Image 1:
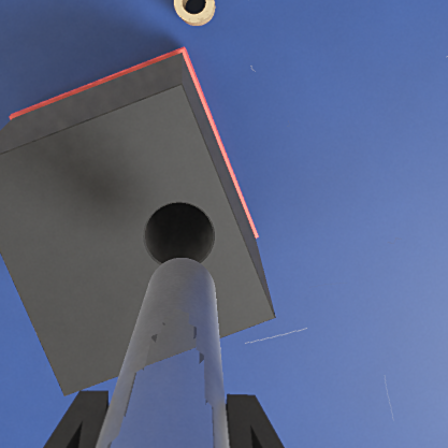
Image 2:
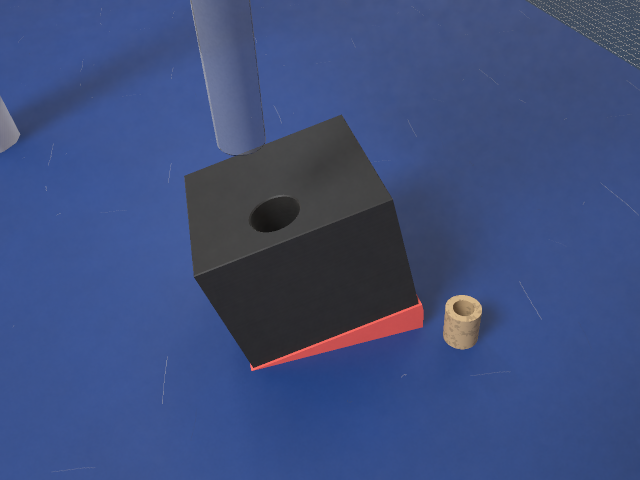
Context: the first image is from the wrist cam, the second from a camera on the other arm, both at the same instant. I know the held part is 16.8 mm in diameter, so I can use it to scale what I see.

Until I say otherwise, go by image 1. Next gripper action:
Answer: Swing the held part's tail end 14 deg away from the camera, pivoting on its leading end. Then slide it straight in.
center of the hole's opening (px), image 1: (179, 236)
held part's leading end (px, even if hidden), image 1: (181, 291)
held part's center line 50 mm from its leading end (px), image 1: (174, 359)
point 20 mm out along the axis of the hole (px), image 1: (178, 266)
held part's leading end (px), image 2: (241, 143)
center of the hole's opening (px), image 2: (274, 213)
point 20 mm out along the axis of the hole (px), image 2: (256, 172)
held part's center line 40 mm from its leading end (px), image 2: (224, 28)
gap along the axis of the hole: 33.6 mm
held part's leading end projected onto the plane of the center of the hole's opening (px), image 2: (274, 214)
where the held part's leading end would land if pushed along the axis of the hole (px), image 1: (181, 236)
